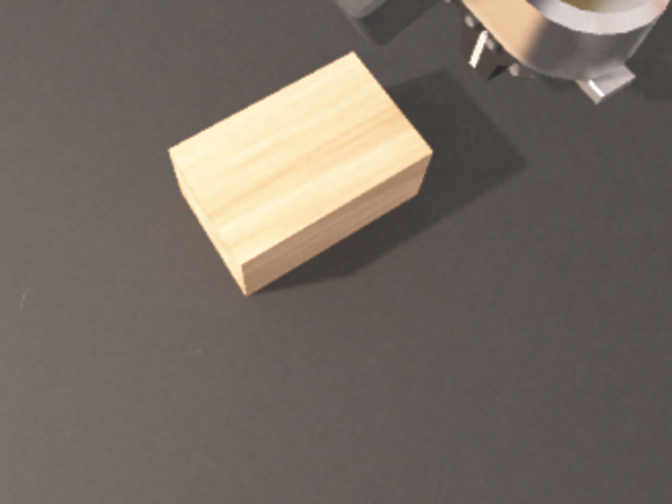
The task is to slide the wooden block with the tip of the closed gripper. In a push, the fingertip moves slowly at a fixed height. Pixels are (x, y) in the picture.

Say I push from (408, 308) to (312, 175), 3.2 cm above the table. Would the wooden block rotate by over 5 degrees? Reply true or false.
false
